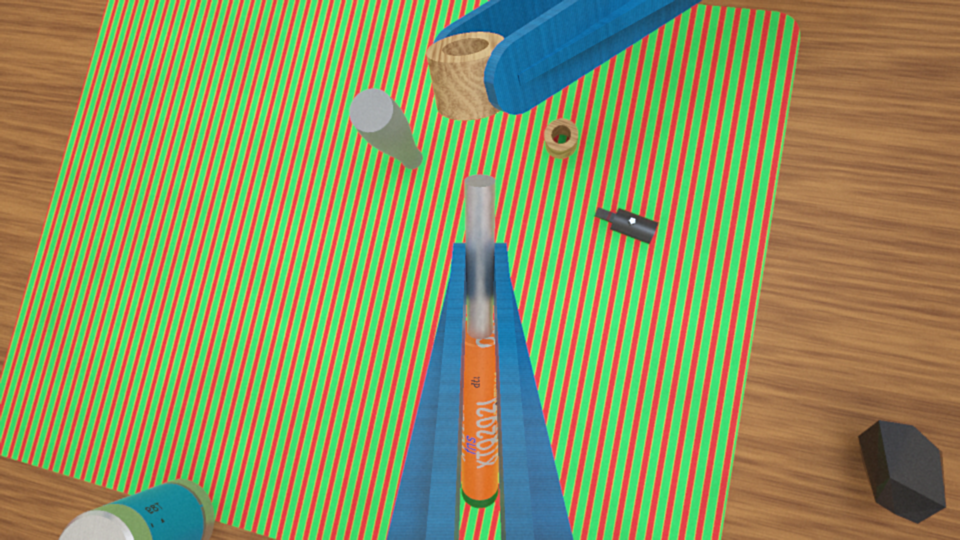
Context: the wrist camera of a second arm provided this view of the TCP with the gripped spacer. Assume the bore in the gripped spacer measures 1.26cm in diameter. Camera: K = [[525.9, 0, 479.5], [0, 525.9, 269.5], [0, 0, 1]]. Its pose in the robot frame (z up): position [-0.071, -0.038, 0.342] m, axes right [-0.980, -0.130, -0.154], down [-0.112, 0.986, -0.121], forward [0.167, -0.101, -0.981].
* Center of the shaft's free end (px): [479, 180]
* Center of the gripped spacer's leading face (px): [473, 103]
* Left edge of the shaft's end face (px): [464, 180]
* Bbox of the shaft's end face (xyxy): [464, 174, 495, 187]
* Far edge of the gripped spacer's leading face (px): [473, 88]
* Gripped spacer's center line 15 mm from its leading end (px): [466, 50]
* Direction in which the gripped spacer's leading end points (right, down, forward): [0.13, 0.74, 0.67]
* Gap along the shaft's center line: 19.1 mm
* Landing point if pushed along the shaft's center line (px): [474, 166]
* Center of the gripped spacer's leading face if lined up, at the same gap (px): [479, 114]

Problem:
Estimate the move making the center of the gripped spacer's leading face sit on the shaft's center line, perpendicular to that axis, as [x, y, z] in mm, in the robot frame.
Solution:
[-3.9, 6.5, 7.7]

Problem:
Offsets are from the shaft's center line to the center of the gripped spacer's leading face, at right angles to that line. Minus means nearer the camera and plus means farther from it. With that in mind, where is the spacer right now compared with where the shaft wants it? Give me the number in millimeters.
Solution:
+10.7 mm

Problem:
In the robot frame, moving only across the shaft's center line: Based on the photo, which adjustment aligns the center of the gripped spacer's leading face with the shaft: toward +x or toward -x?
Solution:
-x

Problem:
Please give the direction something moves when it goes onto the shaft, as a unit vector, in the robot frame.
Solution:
[0.00, 0.76, -0.65]

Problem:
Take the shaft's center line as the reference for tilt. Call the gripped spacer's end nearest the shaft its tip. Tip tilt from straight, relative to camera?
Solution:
8° away from the camera.

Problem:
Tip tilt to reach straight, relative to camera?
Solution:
8° toward the camera.
